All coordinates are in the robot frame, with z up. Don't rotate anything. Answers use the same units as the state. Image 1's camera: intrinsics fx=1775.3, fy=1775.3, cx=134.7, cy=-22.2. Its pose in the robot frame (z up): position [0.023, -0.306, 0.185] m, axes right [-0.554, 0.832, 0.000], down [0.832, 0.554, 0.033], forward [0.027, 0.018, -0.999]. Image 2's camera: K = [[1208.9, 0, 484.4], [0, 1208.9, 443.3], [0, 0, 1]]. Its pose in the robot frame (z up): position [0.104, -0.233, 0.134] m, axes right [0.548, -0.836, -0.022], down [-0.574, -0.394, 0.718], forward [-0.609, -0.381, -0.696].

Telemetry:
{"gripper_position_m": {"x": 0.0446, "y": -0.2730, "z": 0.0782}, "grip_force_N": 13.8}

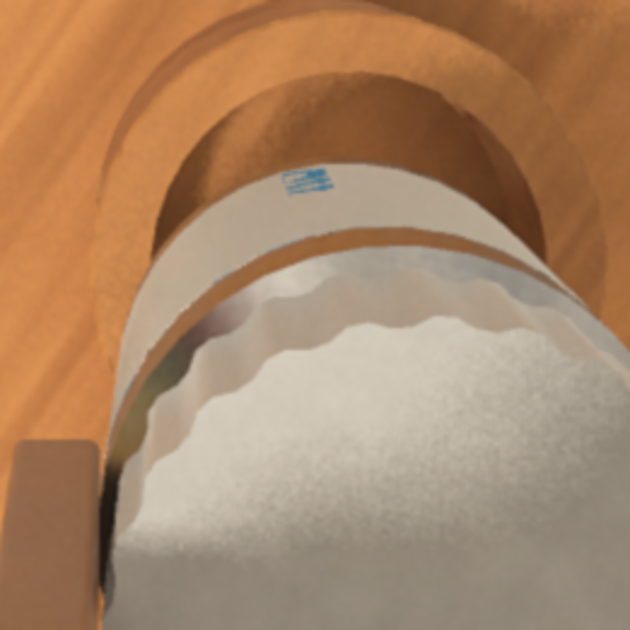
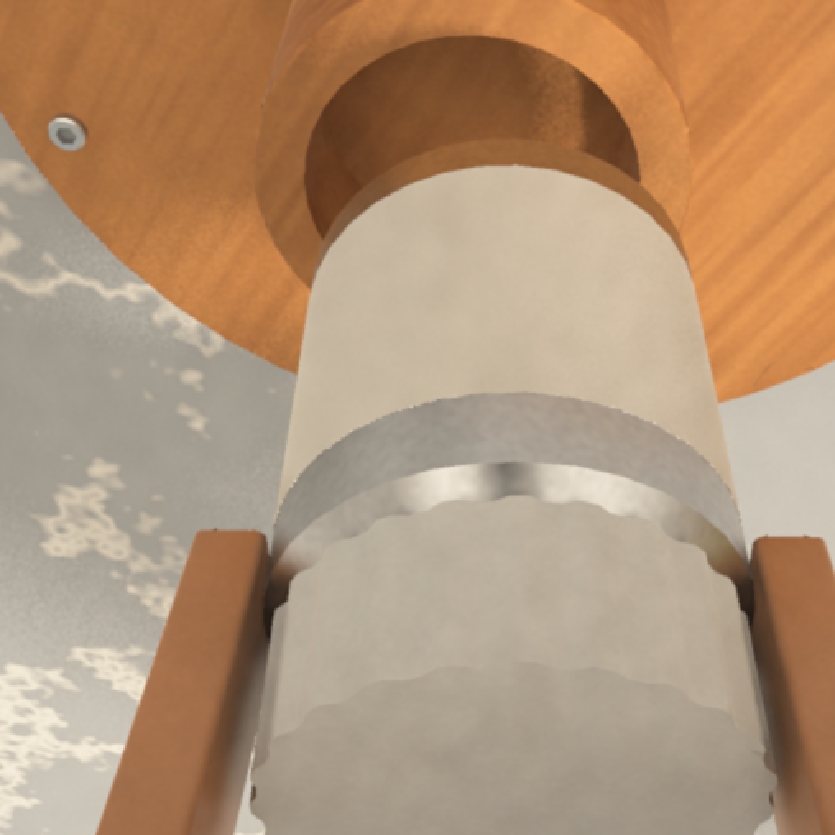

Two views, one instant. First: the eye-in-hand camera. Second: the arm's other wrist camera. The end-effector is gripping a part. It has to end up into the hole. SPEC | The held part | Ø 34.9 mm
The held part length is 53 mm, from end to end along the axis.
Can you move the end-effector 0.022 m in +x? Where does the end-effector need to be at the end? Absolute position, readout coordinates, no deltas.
{"x": 0.0666, "y": -0.2730, "z": 0.0782}
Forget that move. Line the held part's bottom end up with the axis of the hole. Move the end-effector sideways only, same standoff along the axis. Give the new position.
{"x": 0.0395, "y": -0.2723, "z": 0.0782}
